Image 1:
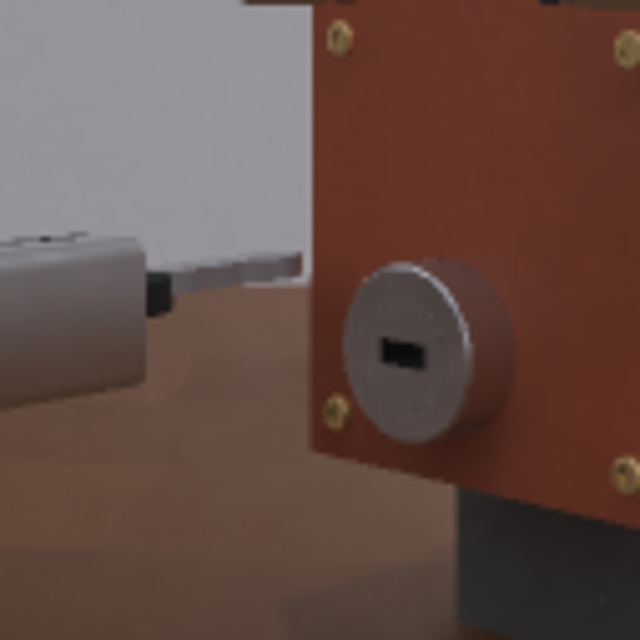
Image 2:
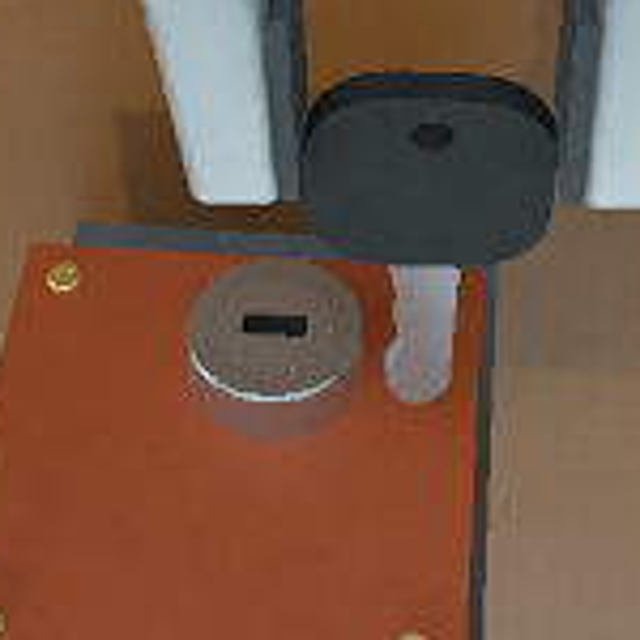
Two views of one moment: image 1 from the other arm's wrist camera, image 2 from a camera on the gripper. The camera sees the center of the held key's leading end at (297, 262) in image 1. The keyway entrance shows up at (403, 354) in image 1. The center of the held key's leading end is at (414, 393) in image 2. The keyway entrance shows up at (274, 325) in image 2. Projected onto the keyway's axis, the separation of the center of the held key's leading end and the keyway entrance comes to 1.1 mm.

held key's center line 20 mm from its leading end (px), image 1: (163, 281)
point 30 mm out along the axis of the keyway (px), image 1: (200, 390)
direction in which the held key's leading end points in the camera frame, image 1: [0.71, 0.01, 0.71]
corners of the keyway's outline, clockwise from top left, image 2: (243, 312), (308, 316), (305, 337), (240, 333)
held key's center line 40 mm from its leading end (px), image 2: (431, 144)
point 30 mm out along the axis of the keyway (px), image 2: (263, 147)
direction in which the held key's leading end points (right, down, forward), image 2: [-0.03, 0.68, 0.73]
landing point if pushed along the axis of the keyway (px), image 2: (414, 399)
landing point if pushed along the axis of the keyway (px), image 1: (304, 261)

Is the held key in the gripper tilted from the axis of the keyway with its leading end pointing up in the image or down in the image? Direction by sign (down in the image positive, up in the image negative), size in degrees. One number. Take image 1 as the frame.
-1

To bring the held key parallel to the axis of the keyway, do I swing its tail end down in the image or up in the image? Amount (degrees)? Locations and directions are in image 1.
up, 1°

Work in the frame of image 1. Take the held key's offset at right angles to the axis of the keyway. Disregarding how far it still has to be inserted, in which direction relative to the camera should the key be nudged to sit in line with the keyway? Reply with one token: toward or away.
toward

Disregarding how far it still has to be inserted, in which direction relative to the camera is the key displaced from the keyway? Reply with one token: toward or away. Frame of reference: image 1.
away

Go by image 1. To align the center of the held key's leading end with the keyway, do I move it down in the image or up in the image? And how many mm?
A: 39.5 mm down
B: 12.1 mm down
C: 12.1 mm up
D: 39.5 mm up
B

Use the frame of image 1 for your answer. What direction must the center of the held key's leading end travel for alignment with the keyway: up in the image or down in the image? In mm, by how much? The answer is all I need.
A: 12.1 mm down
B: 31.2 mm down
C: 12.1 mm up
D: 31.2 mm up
A
